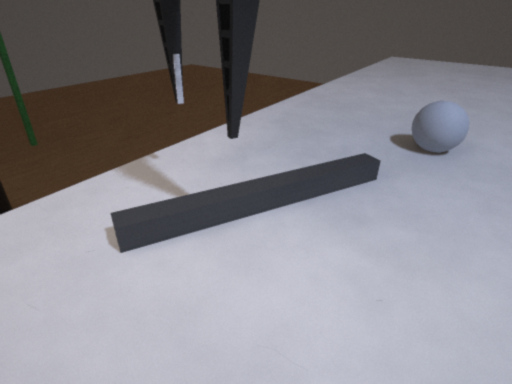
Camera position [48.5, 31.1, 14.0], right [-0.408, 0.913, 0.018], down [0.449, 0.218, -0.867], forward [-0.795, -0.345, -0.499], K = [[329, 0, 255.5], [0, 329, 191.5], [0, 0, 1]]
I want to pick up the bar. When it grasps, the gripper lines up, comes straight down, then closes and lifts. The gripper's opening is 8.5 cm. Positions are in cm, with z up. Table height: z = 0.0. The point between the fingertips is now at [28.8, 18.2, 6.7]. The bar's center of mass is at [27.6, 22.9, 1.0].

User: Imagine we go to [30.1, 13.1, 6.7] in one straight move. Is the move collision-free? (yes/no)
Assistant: yes
